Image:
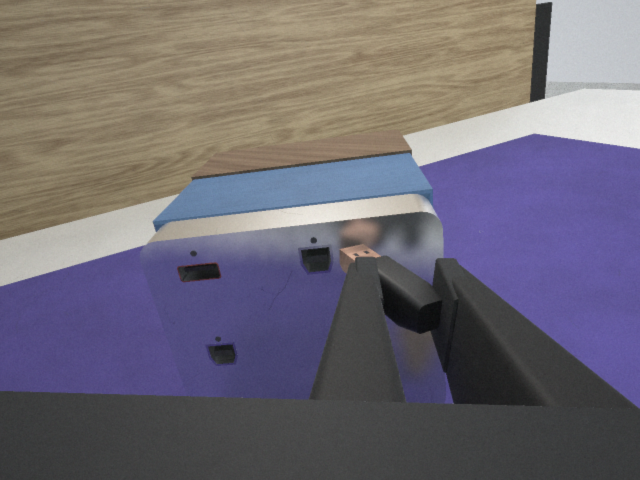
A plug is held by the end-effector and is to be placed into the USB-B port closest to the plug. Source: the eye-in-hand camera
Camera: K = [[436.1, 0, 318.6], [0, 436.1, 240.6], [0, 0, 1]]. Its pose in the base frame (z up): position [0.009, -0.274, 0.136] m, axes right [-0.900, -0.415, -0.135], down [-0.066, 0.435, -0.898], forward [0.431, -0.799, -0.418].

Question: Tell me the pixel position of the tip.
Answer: (350, 257)
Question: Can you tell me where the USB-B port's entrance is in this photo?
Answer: (316, 260)
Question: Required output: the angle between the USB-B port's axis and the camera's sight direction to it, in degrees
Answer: 28
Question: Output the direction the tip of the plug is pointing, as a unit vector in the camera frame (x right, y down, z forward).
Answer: [-0.46, -0.35, 0.82]
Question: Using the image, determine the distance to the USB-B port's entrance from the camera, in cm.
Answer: 13.5 cm
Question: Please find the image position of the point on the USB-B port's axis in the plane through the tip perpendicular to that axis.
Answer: (316, 265)
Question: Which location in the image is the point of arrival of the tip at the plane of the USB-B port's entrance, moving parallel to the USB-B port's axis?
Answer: (350, 252)
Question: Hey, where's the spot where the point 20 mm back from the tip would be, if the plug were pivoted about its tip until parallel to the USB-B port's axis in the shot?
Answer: (353, 293)
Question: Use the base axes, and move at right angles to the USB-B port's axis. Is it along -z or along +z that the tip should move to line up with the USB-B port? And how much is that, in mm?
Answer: 1.4 mm -z
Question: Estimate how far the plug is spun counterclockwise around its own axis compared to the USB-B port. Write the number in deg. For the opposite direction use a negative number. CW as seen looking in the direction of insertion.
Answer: -8
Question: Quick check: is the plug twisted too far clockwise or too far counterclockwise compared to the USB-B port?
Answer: clockwise
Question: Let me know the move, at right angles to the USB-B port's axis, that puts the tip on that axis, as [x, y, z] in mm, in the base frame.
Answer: [9.7, 4.1, -1.4]
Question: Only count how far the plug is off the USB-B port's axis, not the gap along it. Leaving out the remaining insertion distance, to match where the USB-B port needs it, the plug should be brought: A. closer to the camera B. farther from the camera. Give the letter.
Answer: B
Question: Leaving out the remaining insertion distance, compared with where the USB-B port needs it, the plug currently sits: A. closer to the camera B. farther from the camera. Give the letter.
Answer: A
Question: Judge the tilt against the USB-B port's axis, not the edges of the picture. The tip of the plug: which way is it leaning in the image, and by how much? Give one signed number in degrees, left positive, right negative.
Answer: 29°
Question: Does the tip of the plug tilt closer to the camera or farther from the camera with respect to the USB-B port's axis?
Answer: farther
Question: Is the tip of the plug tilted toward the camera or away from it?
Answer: away
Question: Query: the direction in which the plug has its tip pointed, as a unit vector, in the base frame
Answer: [0.79, -0.62, 0.04]
